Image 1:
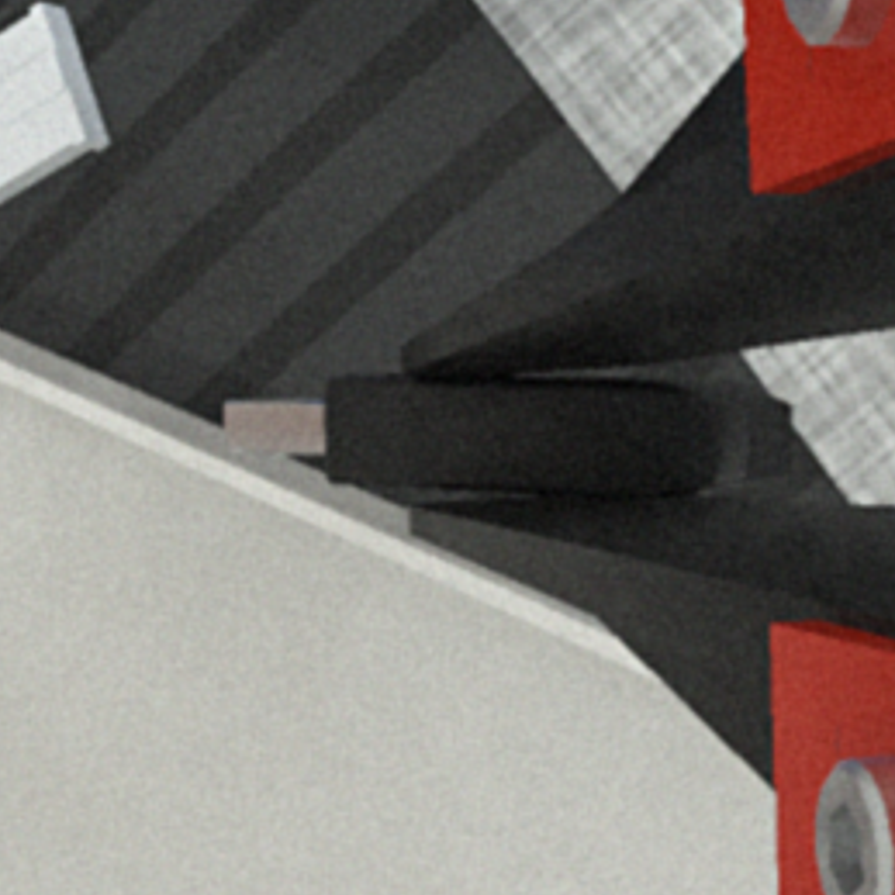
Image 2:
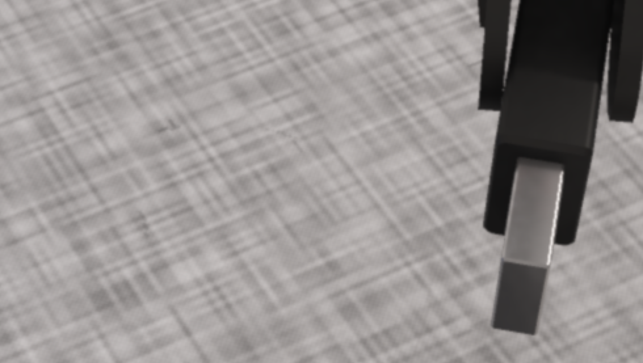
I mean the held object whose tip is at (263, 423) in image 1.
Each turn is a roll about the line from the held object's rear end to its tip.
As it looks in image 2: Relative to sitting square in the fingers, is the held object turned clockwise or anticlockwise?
Clockwise

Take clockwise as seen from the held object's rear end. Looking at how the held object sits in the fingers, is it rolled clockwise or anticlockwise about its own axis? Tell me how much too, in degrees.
1.8° anticlockwise

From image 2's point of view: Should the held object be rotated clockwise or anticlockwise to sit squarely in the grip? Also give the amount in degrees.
1.8° anticlockwise

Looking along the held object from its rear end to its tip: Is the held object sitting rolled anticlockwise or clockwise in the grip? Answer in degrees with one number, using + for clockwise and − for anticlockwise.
-1.8
